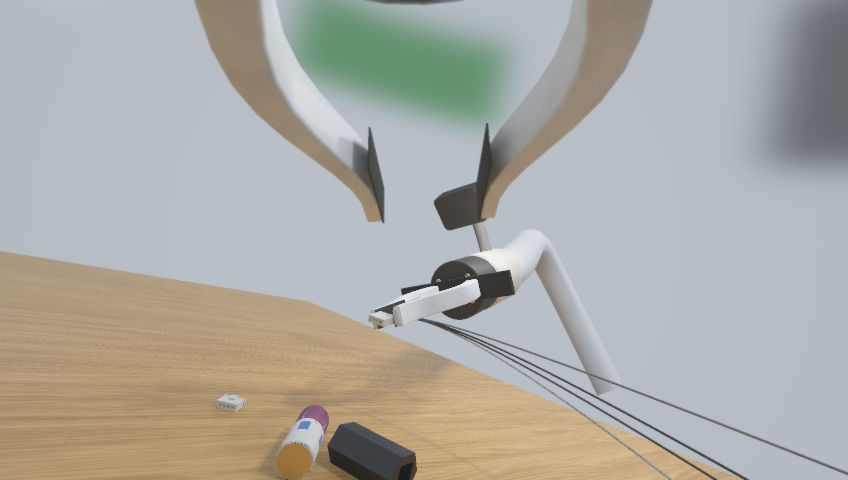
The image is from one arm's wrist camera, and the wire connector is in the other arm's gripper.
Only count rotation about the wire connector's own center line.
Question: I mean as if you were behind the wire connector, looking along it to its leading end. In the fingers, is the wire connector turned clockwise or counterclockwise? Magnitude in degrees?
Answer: counterclockwise, 22°
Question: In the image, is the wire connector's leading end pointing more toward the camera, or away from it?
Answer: toward
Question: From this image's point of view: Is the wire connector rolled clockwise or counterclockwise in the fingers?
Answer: clockwise
